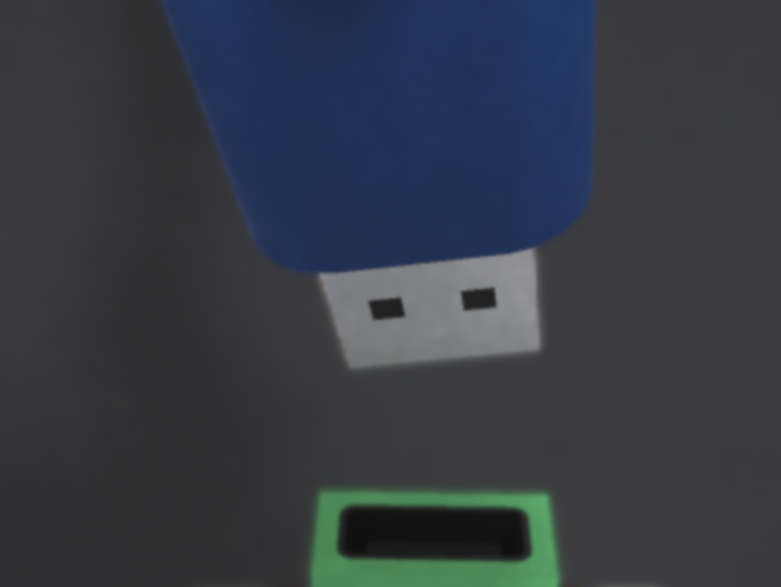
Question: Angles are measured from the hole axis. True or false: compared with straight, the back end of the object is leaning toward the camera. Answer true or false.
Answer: true

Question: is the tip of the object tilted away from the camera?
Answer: yes

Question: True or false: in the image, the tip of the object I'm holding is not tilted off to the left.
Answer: True

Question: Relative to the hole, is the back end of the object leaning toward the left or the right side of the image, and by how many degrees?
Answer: Toward the left side, 8 degrees

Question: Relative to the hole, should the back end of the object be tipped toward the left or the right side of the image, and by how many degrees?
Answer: Toward the right side, 8 degrees
